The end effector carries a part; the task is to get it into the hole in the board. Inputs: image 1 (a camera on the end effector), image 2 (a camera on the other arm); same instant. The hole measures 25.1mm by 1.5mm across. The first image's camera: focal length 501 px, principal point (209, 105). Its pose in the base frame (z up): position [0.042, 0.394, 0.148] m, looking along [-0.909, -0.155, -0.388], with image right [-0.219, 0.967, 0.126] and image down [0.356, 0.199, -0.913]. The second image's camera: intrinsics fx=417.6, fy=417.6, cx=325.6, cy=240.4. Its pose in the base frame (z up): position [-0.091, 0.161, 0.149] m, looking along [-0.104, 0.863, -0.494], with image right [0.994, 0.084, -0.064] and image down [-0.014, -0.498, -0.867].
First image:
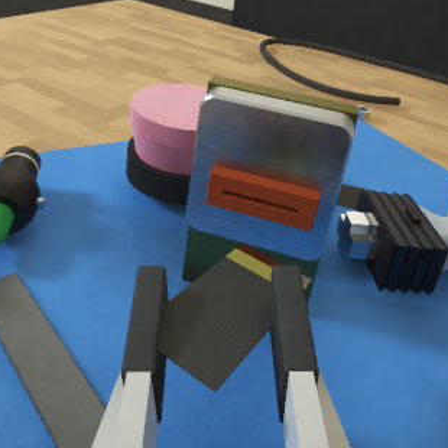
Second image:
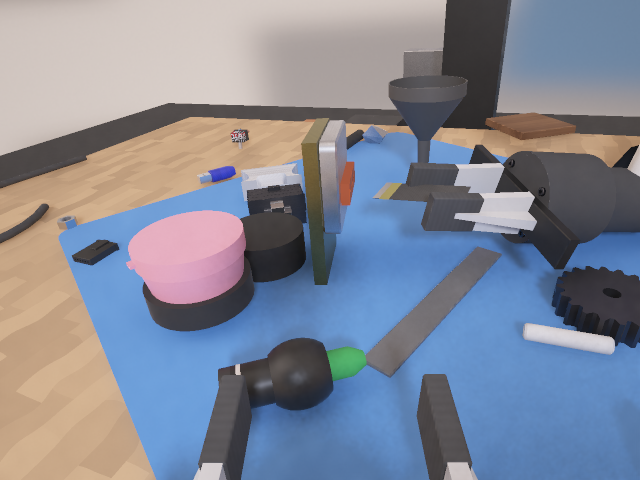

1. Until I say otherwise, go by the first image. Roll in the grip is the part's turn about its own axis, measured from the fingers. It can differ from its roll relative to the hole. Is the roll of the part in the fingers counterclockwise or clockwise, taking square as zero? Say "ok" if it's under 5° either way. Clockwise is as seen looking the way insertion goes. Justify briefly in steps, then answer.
Across its tip, its midline runs from (243, 244) to (310, 279)
Square in the fingers, that would run from (243, 251) to (311, 272)
So it's rolled about 12° clockwise
Final answer: Clockwise

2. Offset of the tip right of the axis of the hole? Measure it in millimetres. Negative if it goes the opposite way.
9.7

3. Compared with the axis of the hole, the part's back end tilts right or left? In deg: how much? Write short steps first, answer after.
Tip at (275, 261)
50 mm back along its center line: (174, 356)
If it were straight, that would be at (241, 406)
The difference has a component of 78.5 px left
At about 4.61 px/mm, that's 78.5 / 4.61 = 17.0 mm
Its back end leans asin(17.0 / 50) = 20° that way, so its tip points right
Final answer: Left, 20°

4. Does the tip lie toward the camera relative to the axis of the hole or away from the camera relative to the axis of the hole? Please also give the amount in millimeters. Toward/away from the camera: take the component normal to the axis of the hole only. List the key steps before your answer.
The first image: tip at (275, 261), hole at (260, 202)
The second image: tip at (380, 190), hole at (352, 182)
Let g be the gap along the axis, d the offset away from the first image's camera, and s the offset to the right in the first image
s ≈ 9.7 mm
In the first image it looks 15.2 mm out along the axis: 0.54 g + 0.84 d - 0.04 s = 15.2
In the second image it looks 16.7 mm out along the axis: 1.0 g + 0.03 d + 0.08 s = 16.7
Solving: g = 15.7 mm, d = 8.5 mm
Final answer: Away, 8.5 mm

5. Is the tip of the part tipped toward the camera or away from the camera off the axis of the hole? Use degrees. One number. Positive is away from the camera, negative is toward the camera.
4

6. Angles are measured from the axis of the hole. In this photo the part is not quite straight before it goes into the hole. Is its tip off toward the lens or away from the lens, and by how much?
Away from the lens, 4°
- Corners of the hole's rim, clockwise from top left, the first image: (223, 190), (298, 209), (297, 213), (223, 194)
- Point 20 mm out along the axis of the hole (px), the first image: (248, 237)
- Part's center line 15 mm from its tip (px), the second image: (403, 191)
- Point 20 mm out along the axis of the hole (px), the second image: (386, 182)
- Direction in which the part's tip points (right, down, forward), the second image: [-0.88, -0.11, 0.47]
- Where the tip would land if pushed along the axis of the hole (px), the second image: (354, 190)
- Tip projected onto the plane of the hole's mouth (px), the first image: (282, 231)
